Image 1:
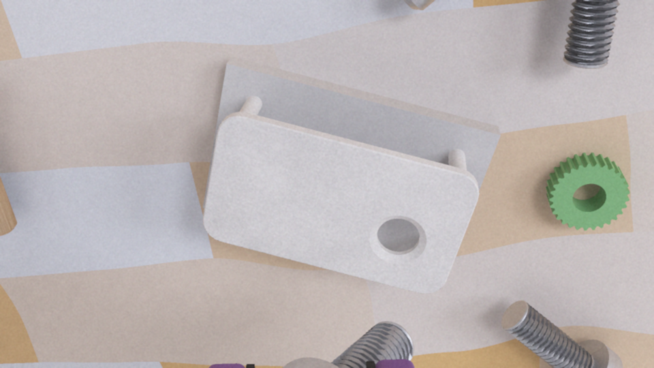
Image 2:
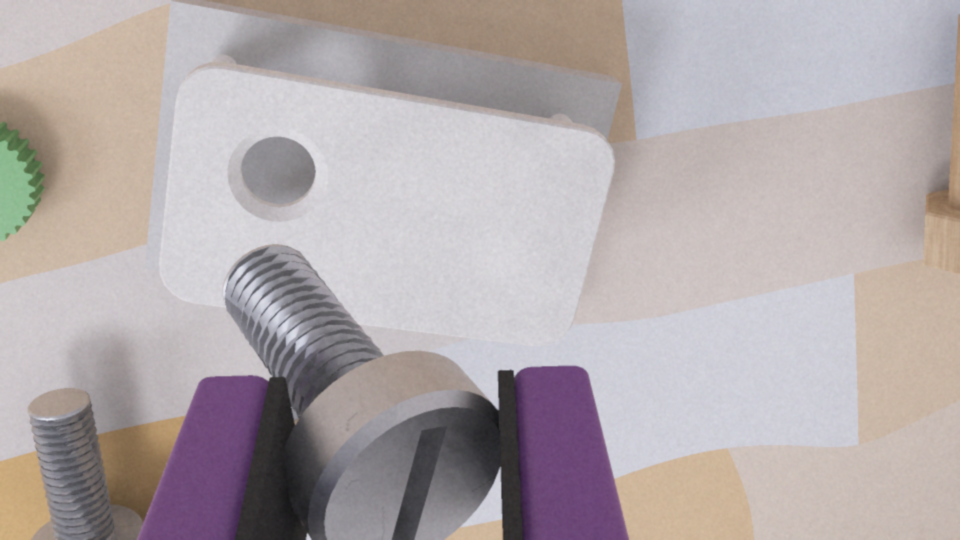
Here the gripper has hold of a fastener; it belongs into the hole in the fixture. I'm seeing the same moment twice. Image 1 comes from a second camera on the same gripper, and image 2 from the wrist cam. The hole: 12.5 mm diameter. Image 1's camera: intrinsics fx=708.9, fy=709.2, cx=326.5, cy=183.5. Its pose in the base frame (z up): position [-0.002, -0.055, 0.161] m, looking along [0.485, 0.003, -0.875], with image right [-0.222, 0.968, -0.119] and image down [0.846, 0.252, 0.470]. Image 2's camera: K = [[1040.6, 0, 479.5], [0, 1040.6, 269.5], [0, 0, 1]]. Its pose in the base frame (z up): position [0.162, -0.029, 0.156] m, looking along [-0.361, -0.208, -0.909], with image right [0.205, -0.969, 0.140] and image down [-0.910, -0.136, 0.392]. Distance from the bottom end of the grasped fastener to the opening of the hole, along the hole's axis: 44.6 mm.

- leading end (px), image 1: (391, 343)
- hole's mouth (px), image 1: (397, 240)
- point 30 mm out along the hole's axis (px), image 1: (394, 304)
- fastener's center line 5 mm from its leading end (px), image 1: (382, 352)
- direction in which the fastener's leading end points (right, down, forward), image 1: [0.50, -0.22, 0.84]
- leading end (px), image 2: (265, 282)
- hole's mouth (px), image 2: (278, 175)
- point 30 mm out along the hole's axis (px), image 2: (270, 241)
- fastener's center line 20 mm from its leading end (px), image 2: (331, 372)
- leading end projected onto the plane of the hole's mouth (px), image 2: (277, 174)
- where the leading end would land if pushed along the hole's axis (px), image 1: (397, 240)
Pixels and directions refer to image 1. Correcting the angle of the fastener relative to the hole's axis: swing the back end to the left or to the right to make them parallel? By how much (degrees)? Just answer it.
23° right
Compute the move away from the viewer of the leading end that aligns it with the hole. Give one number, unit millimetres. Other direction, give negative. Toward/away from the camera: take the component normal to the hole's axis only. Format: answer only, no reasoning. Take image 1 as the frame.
-0.2
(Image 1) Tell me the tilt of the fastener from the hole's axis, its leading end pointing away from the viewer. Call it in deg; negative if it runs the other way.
+13
